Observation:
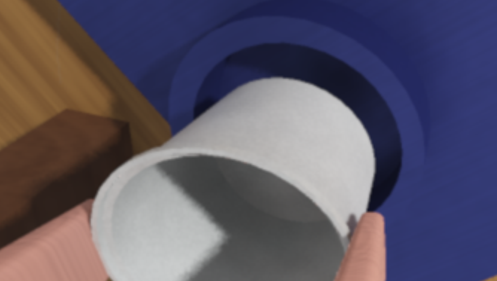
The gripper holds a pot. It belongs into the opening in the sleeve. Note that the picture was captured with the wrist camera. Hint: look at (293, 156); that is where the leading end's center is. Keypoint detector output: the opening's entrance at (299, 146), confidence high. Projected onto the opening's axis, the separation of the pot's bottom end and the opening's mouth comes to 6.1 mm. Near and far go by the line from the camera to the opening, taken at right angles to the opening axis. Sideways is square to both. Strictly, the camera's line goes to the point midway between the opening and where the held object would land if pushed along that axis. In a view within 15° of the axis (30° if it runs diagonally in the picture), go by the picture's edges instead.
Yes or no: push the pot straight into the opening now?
Yes. It's lined up and straight, so push it straight in.
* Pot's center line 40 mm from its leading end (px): (237, 248)
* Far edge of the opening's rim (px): (258, 214)
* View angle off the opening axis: 32 deg
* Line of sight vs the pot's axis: 33 deg
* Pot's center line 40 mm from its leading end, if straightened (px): (237, 248)
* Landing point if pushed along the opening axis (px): (299, 146)
